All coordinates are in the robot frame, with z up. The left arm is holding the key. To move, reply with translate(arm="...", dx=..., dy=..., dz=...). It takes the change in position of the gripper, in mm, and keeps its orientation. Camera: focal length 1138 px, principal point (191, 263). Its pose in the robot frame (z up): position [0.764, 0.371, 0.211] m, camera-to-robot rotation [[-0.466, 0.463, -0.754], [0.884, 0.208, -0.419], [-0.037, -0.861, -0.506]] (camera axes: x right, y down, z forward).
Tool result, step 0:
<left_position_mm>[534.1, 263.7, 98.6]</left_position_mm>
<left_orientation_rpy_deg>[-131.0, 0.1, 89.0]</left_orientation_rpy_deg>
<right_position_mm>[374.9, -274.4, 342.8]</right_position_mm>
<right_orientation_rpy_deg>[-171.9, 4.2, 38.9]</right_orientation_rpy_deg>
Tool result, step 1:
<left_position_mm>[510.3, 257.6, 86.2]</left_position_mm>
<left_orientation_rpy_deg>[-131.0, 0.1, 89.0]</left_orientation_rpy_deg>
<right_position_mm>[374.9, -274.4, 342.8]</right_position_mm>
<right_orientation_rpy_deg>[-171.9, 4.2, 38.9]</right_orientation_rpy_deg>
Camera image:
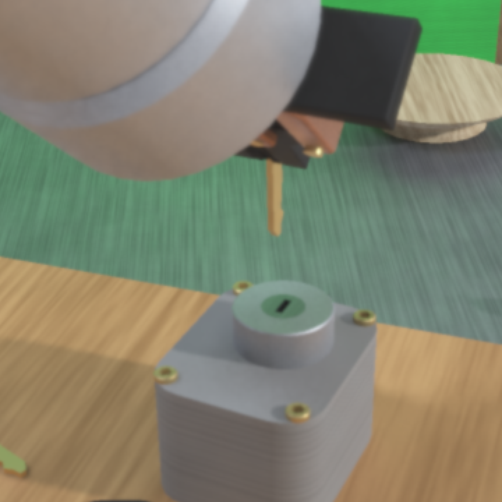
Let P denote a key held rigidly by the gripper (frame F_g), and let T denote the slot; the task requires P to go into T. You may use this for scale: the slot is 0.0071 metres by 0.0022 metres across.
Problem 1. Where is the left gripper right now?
[510.3, 257.6, 86.2]
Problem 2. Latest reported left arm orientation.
[-131.0, 0.1, 89.0]
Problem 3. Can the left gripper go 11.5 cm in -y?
translate(arm="left", dx=0.0, dy=-115.0, dz=0.0)
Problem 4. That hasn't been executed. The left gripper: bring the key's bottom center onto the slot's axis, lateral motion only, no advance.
translate(arm="left", dx=3.1, dy=3.6, dz=0.0)
